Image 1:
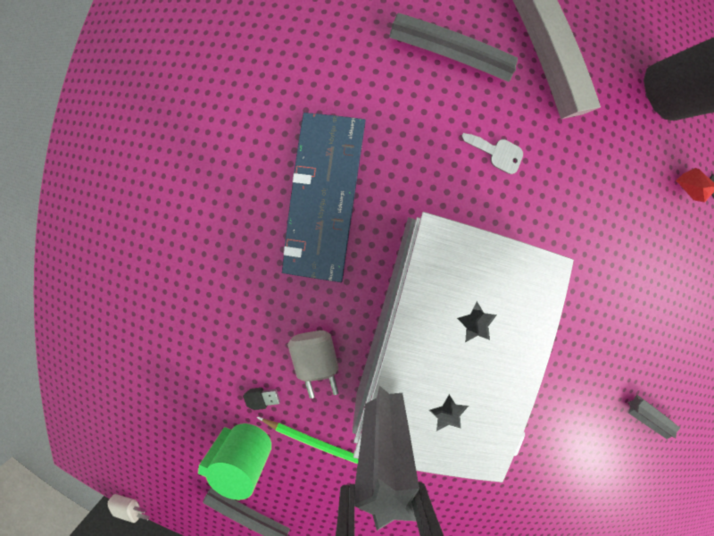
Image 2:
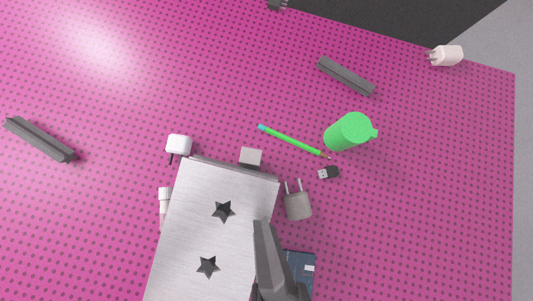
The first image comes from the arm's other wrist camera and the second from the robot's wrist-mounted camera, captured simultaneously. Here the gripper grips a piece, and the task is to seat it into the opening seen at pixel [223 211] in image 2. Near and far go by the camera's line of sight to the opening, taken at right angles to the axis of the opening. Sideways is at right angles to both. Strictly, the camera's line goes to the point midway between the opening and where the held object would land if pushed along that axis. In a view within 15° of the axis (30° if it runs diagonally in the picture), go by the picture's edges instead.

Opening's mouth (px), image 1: (449, 414)
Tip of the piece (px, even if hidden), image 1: (385, 403)
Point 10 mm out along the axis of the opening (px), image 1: (453, 420)
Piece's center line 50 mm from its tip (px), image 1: (387, 446)
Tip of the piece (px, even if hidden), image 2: (262, 225)
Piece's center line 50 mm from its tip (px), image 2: (268, 254)
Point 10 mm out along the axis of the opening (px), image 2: (221, 214)
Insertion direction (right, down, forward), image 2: [-0.02, 0.01, 1.00]
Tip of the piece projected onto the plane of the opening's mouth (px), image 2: (262, 222)
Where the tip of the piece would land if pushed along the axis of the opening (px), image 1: (384, 398)

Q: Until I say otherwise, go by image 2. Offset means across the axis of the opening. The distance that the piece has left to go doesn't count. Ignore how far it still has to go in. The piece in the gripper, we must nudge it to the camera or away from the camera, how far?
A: To the camera, 3 mm.

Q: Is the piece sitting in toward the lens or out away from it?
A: out

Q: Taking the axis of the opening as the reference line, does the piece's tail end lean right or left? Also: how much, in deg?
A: Right, 3 deg

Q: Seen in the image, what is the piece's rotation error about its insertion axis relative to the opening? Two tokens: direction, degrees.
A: anticlockwise 15

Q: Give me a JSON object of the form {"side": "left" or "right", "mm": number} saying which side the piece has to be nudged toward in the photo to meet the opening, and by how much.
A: {"side": "left", "mm": 37}

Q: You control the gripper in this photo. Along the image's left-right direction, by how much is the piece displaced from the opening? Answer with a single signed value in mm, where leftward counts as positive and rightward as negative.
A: -37 mm
